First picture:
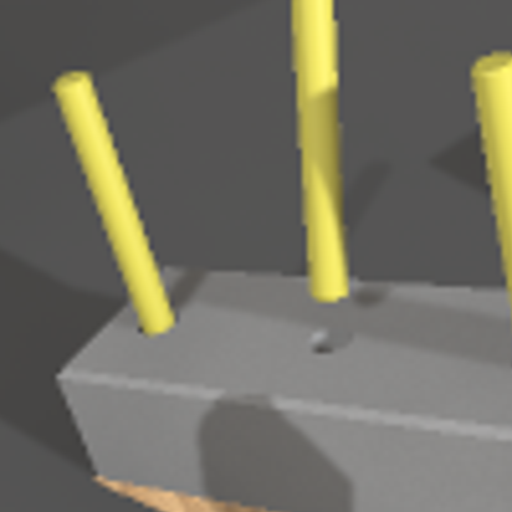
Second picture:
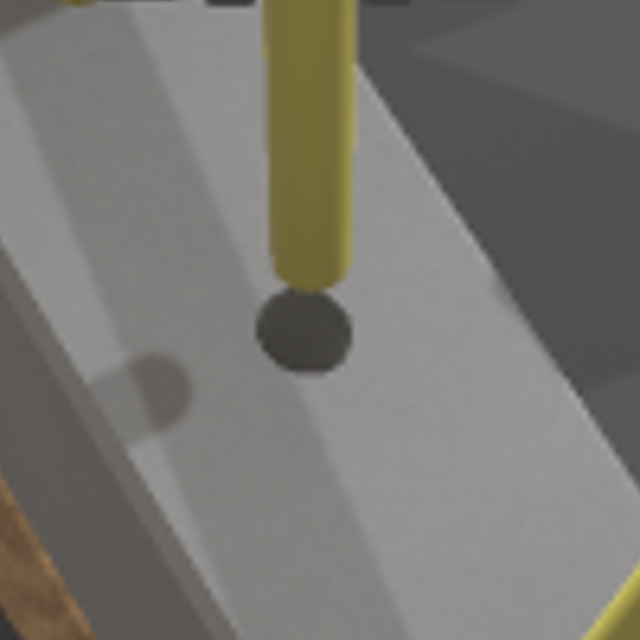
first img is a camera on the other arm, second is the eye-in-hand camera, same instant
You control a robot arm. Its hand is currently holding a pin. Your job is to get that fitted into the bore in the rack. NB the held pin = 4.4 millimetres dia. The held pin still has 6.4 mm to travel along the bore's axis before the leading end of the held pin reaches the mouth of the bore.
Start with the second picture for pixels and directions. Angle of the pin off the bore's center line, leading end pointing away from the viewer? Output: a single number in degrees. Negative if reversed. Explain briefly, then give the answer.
Leading end at (311, 260)
20 mm back along its center line: (309, 63)
If it were straight, that would be at (393, 60)
The difference has a component of 29.5 px toward the viewer
At about 16.57 px/mm, that's 29.5 / 16.57 = 1.8 mm
Its rear end leans asin(1.8 / 20) = 5° that way, so its leading end points away from the viewer
=> 5
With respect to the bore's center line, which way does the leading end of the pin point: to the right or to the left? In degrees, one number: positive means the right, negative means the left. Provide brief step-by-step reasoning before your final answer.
Leading end at (311, 260)
20 mm back along its center line: (309, 63)
If it were straight, that would be at (393, 60)
The difference has a component of 75.8 px to the left
At about 20.52 px/mm, that's 75.8 / 20.52 = 3.7 mm
Its rear end leans asin(3.7 / 20) = 11° that way, so its leading end points to the right
=> 11
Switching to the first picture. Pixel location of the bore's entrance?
(330, 340)
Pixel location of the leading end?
(329, 295)
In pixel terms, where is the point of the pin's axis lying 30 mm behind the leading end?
(314, 37)
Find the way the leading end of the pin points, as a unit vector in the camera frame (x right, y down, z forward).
[0.13, 0.82, 0.56]
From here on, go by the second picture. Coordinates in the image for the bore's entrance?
(304, 331)
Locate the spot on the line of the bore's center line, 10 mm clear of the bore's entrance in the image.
(341, 243)
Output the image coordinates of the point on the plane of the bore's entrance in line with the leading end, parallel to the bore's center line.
(288, 315)
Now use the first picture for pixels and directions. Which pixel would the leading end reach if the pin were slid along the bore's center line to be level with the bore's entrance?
(340, 339)
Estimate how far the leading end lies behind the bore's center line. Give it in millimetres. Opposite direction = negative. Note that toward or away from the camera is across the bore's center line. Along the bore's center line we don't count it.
-0.5
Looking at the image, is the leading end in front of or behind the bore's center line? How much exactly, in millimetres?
In front, 0.5 mm
